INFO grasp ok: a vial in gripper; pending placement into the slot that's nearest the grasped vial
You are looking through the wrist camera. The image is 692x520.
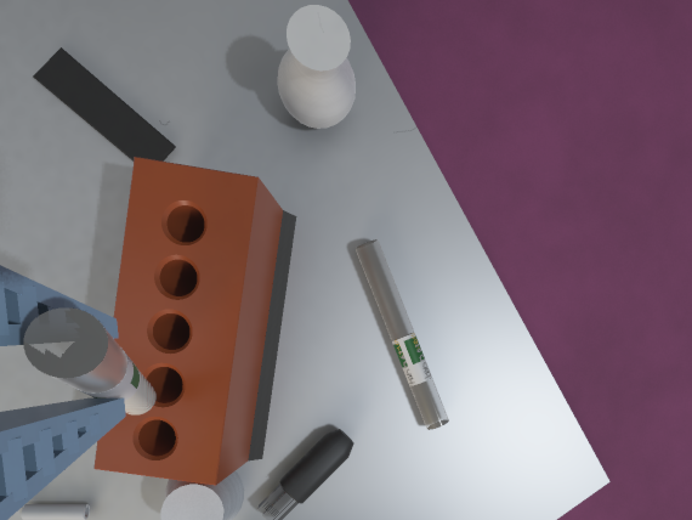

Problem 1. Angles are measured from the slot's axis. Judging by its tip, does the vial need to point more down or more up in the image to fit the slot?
up
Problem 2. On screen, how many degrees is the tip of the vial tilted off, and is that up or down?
7.0°, down
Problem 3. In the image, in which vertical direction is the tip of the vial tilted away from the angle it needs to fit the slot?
Down
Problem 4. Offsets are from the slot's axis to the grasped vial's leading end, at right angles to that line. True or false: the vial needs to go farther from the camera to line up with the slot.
False
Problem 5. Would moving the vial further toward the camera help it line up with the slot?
Yes
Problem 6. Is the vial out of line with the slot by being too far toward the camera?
No
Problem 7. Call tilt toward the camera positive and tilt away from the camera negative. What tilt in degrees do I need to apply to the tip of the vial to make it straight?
+20.9°
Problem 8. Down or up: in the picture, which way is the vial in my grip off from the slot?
down
